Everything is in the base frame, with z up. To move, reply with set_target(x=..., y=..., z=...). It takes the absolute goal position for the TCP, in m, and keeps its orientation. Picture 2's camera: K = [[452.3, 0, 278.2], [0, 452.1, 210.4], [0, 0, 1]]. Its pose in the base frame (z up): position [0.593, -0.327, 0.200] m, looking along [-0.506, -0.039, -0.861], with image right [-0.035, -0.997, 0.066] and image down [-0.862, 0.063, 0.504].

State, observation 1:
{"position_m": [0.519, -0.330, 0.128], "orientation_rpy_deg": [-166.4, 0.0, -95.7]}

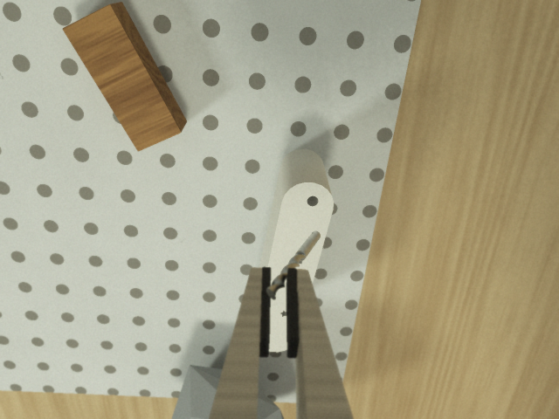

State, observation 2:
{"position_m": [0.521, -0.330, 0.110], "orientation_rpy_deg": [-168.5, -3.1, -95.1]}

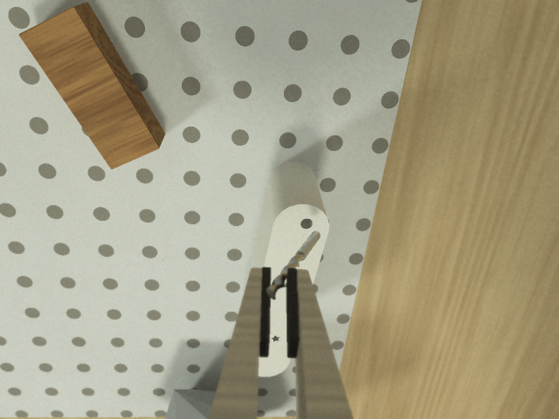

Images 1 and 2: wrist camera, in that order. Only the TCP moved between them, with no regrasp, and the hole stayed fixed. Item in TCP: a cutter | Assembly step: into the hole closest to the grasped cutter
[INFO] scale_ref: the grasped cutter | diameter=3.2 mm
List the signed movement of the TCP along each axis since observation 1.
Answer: [0.002, 0.000, -0.018]
